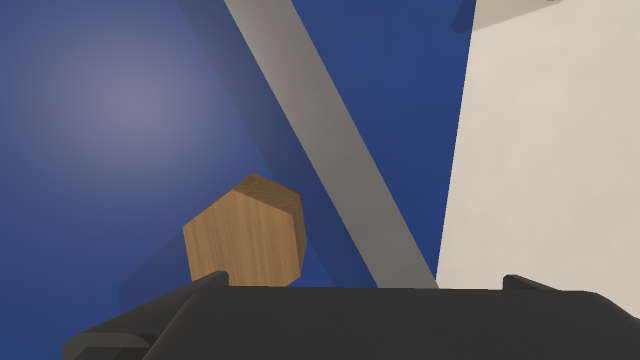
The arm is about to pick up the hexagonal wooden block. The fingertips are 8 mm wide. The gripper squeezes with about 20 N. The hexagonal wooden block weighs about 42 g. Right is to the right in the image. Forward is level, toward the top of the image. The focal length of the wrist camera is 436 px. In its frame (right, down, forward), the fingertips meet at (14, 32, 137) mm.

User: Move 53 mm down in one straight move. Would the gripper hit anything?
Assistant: Yes

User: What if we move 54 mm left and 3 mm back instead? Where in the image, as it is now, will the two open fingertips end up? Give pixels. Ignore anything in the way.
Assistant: (64, 287) and (330, 291)

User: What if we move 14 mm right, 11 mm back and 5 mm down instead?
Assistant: (274, 307) and (537, 311)

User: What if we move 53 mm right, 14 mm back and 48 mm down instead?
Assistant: (379, 267) and (583, 270)
